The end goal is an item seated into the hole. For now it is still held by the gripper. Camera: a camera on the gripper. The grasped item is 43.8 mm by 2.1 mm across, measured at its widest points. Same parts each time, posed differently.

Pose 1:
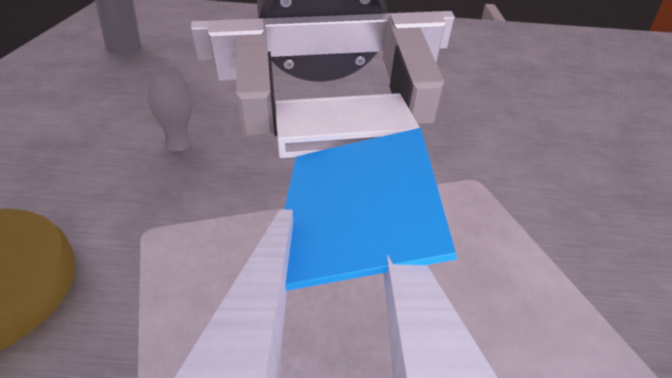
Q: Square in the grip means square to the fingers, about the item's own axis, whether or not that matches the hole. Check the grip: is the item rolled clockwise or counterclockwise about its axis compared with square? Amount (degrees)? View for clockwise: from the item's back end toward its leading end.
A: counterclockwise, 15 degrees
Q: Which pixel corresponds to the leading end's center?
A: [357, 144]
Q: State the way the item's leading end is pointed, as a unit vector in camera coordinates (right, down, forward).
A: [0.03, -0.53, 0.85]
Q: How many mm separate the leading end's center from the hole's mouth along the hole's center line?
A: 3.4 mm

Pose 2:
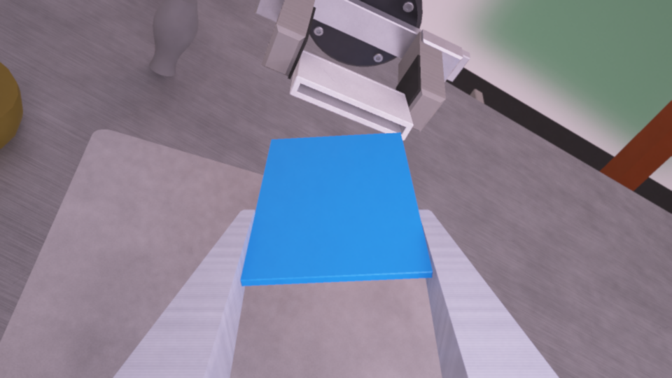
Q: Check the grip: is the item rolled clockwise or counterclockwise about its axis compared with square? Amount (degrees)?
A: counterclockwise, 4 degrees
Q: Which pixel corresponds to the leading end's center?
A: [335, 138]
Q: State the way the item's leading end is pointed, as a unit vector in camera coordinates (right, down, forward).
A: [0.00, -0.58, 0.82]
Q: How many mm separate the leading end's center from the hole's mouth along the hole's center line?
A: 27.4 mm

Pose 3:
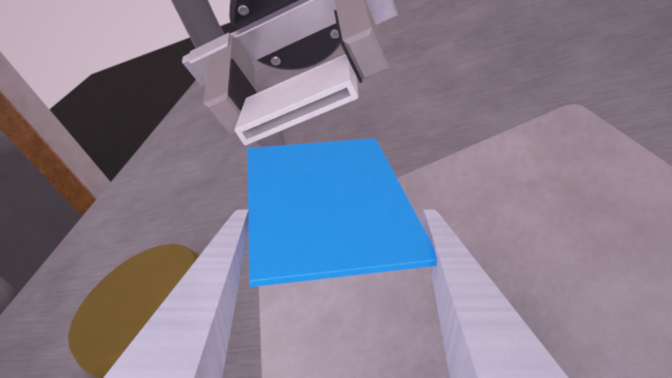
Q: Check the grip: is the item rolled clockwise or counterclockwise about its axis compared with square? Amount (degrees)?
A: 0 degrees
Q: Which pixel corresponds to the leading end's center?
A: [312, 145]
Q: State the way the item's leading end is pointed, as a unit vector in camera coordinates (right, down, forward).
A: [-0.16, -0.52, 0.84]
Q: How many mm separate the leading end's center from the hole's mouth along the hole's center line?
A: 25.2 mm

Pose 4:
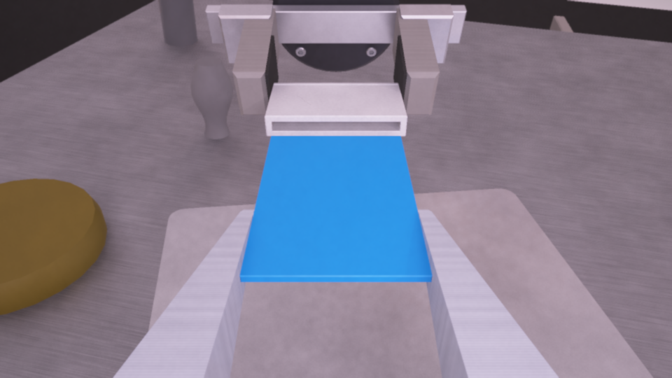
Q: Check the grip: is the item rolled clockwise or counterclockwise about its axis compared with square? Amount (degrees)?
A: 0 degrees
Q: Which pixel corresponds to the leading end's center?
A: [336, 138]
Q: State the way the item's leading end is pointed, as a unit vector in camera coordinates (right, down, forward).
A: [0.00, -0.58, 0.82]
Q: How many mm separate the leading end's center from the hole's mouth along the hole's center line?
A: 8.4 mm

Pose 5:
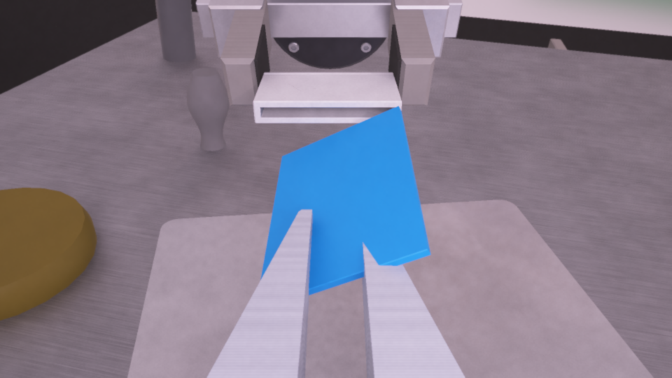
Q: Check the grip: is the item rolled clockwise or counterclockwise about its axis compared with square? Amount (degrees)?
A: counterclockwise, 27 degrees
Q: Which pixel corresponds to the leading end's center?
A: [339, 134]
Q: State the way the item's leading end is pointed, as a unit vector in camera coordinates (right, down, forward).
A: [0.01, -0.61, 0.79]
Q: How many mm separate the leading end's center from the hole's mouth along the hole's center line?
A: 4.4 mm
